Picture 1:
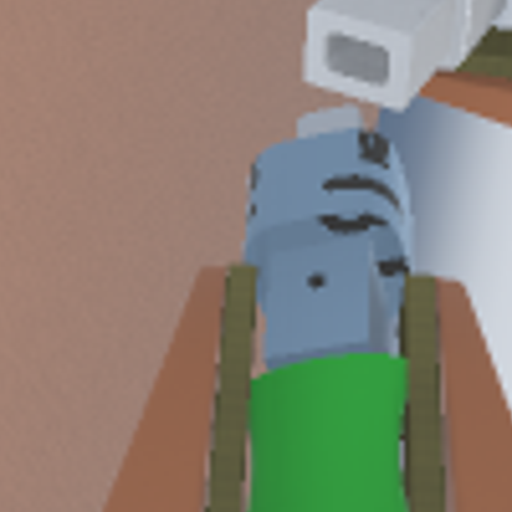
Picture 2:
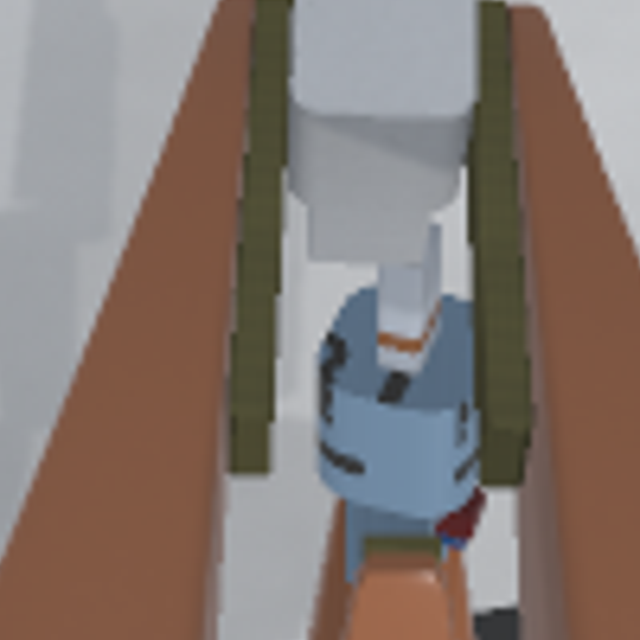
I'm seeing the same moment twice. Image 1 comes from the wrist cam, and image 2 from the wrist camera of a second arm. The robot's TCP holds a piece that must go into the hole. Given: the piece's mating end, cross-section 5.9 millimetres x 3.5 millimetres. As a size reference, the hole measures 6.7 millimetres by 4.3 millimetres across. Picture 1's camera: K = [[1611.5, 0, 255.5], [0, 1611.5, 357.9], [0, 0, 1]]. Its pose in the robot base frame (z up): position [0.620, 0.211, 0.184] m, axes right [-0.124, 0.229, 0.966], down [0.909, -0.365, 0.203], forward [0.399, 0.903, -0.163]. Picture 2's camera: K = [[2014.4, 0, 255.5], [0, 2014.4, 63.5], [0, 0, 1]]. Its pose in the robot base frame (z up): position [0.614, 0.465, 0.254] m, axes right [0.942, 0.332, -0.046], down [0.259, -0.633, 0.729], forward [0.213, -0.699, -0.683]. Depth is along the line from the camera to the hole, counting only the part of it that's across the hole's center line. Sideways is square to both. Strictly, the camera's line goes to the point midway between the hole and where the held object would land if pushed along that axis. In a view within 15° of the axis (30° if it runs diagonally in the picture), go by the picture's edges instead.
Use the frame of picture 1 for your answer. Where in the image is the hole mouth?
[356, 59]
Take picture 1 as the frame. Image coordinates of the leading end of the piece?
[331, 123]
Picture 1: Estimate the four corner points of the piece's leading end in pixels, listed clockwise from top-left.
[296, 115], [358, 102], [367, 132], [306, 144]
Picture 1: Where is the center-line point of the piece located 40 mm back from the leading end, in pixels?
[325, 437]
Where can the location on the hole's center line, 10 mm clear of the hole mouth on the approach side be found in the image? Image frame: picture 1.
[311, 109]
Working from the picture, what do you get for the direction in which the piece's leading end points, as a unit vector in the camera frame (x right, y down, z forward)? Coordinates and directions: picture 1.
[0.05, -0.70, 0.72]
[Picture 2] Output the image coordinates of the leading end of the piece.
[411, 242]
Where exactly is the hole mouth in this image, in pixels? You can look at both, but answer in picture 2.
[366, 197]
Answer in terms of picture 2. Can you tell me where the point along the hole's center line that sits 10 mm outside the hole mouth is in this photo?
[360, 257]
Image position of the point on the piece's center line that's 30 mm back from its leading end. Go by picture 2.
[402, 524]
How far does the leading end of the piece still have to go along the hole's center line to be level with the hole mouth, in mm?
6.0 mm
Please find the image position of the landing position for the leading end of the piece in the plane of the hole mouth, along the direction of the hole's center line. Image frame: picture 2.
[416, 205]
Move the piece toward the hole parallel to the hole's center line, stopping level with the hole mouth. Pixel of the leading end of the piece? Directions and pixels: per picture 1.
[358, 93]
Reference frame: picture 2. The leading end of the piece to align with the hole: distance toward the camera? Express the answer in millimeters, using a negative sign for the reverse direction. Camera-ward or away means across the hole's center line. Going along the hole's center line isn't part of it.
-0.2
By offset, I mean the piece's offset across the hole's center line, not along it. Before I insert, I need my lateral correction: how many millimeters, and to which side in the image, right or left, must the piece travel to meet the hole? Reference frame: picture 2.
3.6 mm, left
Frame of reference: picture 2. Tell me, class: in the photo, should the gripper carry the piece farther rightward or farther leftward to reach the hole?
It should carry it farther leftward.
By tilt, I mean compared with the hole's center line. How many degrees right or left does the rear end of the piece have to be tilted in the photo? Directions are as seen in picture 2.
5° left.
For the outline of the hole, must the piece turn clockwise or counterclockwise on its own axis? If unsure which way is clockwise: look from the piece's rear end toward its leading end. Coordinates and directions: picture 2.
clockwise
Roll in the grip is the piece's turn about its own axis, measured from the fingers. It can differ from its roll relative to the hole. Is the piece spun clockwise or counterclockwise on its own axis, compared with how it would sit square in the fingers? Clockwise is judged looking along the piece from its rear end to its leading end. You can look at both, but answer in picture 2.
counterclockwise
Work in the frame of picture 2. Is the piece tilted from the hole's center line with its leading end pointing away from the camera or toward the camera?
away
